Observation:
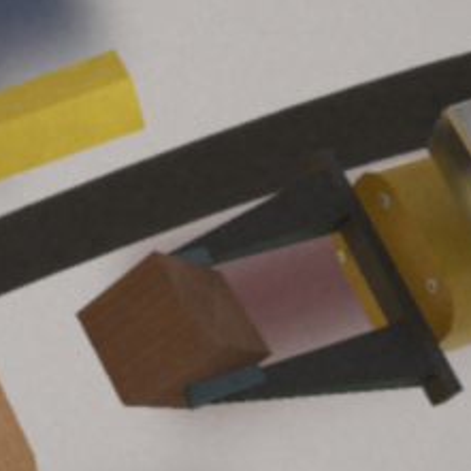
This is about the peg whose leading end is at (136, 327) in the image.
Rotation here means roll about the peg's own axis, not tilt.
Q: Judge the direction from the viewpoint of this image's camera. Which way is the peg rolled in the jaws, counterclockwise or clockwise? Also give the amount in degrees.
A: counterclockwise, 7 deg

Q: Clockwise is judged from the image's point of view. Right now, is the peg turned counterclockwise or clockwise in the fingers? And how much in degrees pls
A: counterclockwise, 7 deg

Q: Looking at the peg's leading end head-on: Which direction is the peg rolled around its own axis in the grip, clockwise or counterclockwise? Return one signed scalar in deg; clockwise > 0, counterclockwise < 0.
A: -7

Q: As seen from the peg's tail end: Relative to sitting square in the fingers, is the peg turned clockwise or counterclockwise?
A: clockwise
